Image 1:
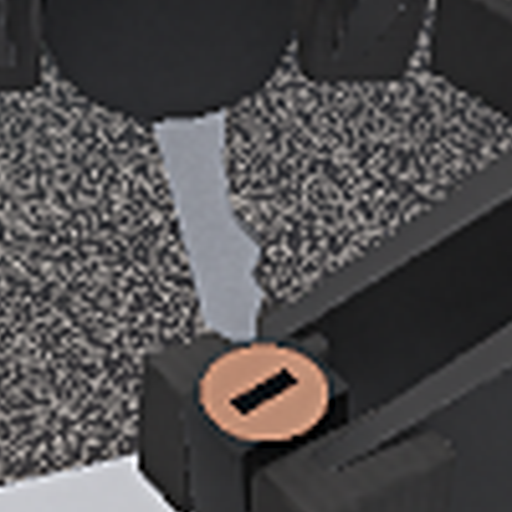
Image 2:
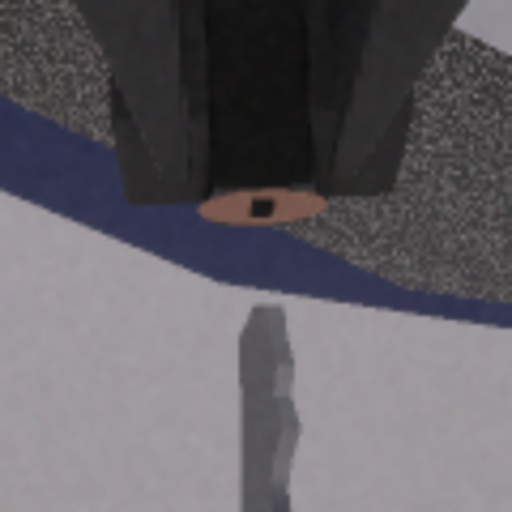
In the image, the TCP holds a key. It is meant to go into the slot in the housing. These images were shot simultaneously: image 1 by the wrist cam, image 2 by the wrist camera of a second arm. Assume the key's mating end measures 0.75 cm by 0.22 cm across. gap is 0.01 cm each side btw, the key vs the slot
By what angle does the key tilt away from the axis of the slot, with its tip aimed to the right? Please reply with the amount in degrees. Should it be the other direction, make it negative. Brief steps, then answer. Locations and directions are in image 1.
Tip at [245, 332]
30 mm back along its center line: [190, 108]
If it were straight, that would be at [228, 97]
The difference has a component of 37.9 px to the left
At about 10.53 px/mm, that's 37.9 / 10.53 = 3.6 mm
Its rear end leans asin(3.6 / 30) = 7° that way, so its tip points to the right
Final answer: 7

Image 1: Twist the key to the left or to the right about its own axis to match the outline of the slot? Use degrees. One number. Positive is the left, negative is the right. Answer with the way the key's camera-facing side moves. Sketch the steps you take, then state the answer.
Across its tip, its midline runs from [234, 333] to [255, 330]
Matched to the slot, that would run from [236, 338] to [253, 326]
So it's rolled about 34° to the left
Final answer: -34

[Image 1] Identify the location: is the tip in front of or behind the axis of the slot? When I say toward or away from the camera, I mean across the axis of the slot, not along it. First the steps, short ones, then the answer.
Image 1: tip at [245, 332], slot at [264, 392]
Image 2: tip at [268, 305], slot at [262, 207]
Let g be the gap along the axis, d the offset away from image 1's camera, and s the offset to the right in image 1
s ≈ -1.6 mm
In image 1 it looks 6.0 mm out along the axis: 0.7 g + 0.72 d = 6.0
In image 2 it looks 10.0 mm out along the axis: 0.97 g - 0.16 d - 0.2 s = 10.0
Solving: g = 9.8 mm, d = -1.2 mm
Final answer: In front

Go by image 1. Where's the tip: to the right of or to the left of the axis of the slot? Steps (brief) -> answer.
Tip at [245, 332], slot at [264, 392]
Gap along the axis ≈ 9.8 mm
Pushed straight in, it lands at [249, 401]
Its miss has a component of 14.9 px to the left
Scale that way ≈ 9.45 px/mm
Offset = 14.9 / 9.45 = 1.6 mm
Final answer: Left

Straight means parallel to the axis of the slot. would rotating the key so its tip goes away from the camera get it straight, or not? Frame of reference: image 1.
no
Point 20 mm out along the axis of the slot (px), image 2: [274, 405]
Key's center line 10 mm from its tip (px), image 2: [270, 406]
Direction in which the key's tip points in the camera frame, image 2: [0.01, -0.97, 0.25]
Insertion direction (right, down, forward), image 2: [-0.02, -0.93, 0.37]
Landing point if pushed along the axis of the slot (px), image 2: [262, 212]

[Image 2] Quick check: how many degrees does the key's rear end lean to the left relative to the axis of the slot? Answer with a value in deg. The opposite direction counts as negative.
3
